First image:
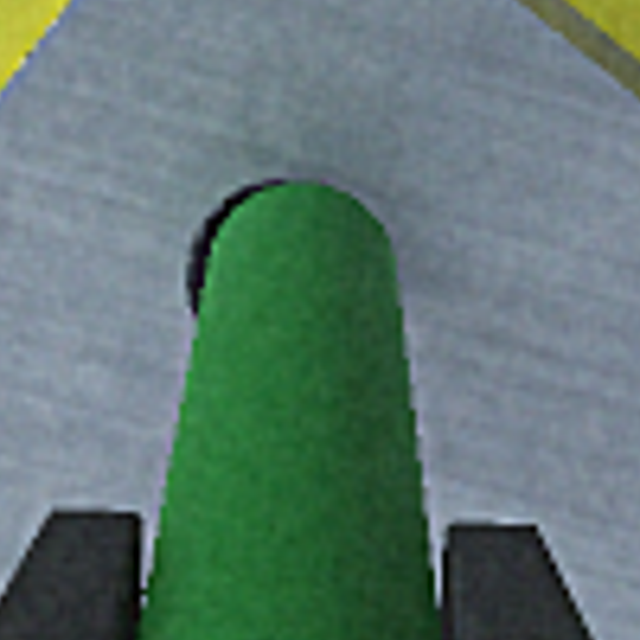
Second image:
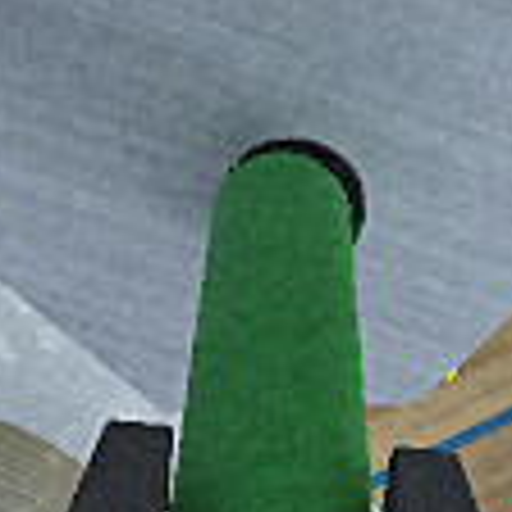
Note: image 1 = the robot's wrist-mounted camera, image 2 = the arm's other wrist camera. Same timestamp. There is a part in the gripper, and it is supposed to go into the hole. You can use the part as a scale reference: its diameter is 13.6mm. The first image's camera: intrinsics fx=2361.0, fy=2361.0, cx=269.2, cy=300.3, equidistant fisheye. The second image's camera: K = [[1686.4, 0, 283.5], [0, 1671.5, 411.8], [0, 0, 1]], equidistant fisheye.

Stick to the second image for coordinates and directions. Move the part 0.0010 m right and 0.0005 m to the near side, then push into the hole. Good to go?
Yes. It's already straight, so go ahead.
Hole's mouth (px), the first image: (288,277)
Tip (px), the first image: (302,275)
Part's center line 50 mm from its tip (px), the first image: (294,516)
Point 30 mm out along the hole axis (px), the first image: (280,407)
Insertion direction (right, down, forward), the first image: [0.02, -0.27, 0.96]
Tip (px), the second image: (281,217)
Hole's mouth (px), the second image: (291,207)
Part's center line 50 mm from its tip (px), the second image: (273,447)
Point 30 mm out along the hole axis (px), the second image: (291,321)
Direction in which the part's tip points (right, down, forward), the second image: [0.01, -0.44, 0.90]
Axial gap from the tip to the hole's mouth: 0.0014 m
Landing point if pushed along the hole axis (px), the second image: (281,212)
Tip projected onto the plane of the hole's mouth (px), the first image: (302,270)
